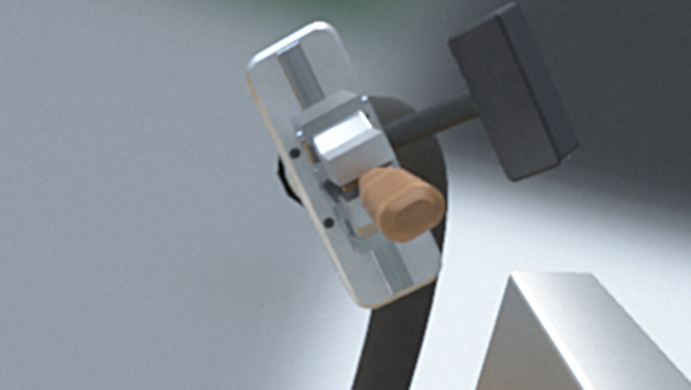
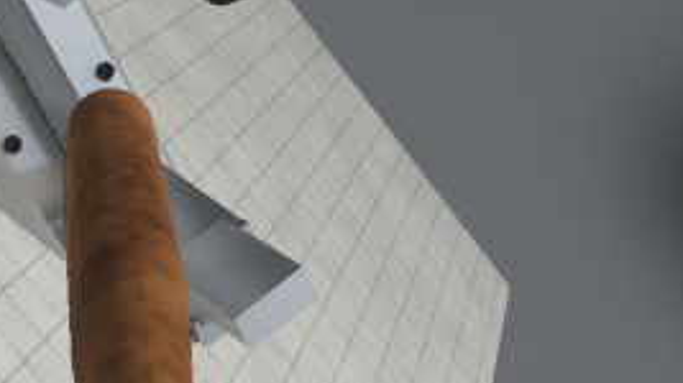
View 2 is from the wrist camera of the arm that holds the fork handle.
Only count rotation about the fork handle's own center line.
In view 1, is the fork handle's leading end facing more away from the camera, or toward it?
Toward
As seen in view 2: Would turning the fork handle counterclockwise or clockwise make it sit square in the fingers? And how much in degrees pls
6 deg counterclockwise
